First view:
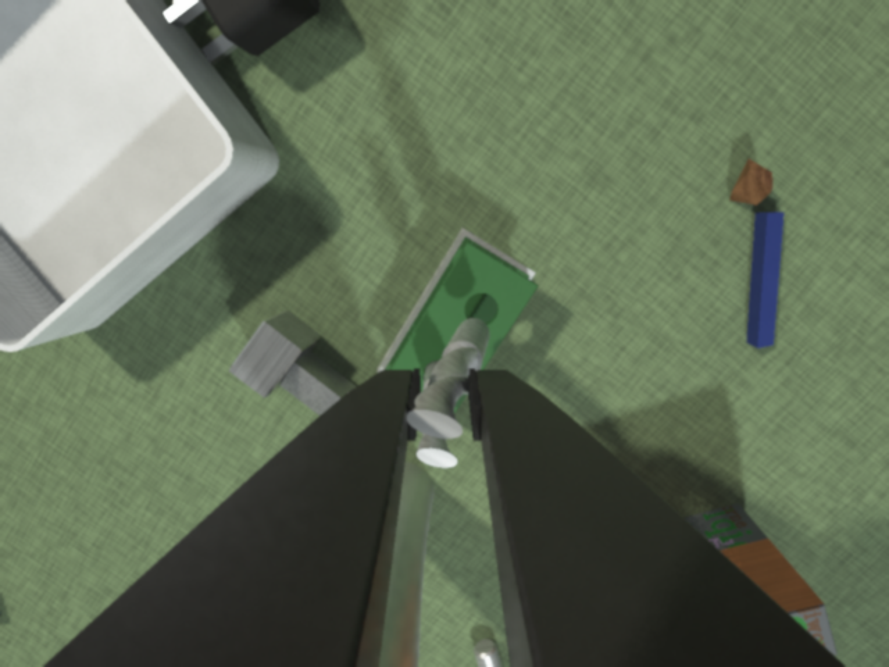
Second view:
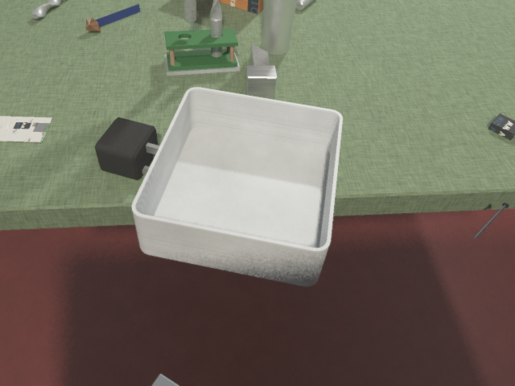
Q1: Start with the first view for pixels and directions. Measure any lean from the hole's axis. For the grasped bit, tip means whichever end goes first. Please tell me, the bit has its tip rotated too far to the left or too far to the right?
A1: Too far to the right.

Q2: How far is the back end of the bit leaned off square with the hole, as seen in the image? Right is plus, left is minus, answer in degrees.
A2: -8°

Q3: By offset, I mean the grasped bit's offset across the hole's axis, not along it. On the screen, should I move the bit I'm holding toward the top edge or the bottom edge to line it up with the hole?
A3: top

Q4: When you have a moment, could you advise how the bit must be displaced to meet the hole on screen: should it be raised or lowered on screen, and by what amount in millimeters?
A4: Raised, 5.5 mm

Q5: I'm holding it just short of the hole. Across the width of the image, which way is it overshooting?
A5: To the left.

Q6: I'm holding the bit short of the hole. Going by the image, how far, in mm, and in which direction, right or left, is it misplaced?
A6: 4.1 mm, left

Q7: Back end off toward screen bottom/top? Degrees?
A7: Toward screen top, 4°

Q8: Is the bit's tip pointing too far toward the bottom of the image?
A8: Yes
